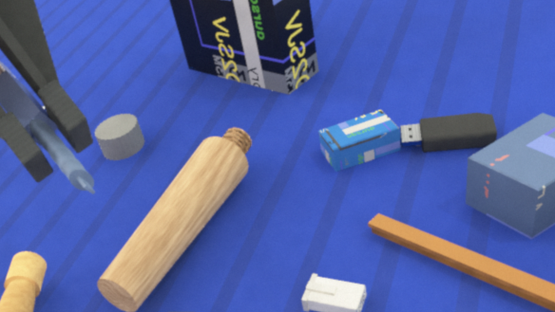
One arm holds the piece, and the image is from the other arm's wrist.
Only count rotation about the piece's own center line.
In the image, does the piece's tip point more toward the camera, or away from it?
Toward
